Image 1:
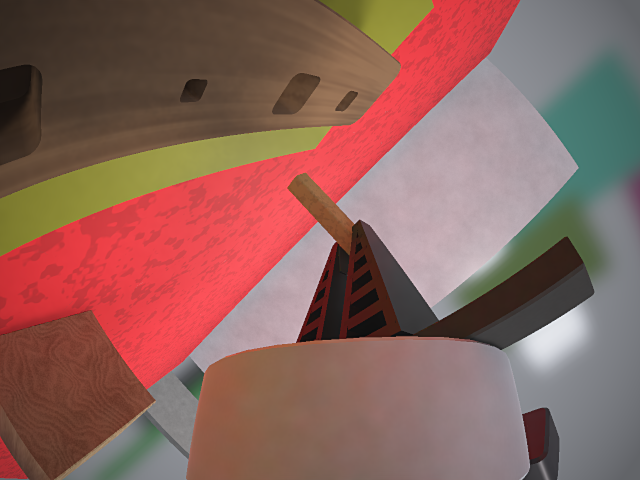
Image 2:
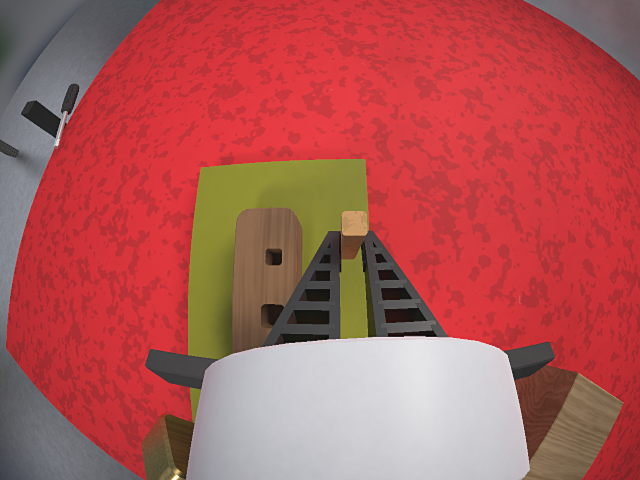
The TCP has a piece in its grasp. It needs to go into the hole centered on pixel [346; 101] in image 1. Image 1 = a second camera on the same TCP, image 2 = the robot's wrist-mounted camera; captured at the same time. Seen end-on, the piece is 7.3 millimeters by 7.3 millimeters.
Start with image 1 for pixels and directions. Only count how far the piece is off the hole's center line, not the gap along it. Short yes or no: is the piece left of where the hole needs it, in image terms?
Yes

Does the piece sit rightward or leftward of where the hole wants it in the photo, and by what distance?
Leftward, 31.9 mm

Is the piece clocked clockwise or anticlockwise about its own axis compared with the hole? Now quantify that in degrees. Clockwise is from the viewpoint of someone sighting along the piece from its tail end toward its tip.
0°

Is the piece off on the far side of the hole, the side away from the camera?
Yes

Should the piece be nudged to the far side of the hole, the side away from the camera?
No
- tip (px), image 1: [296, 180]
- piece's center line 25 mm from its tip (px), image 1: [342, 229]
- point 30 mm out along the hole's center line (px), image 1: [416, 167]
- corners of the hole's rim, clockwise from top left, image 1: [349, 90], [359, 92], [344, 111], [333, 110]
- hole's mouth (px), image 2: [273, 256]
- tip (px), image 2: [347, 251]
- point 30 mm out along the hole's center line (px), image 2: [256, 245]
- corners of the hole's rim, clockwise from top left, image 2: [265, 248], [282, 248], [281, 265], [265, 265]
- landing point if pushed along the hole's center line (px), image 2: [347, 252]
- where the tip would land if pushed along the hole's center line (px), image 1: [292, 176]
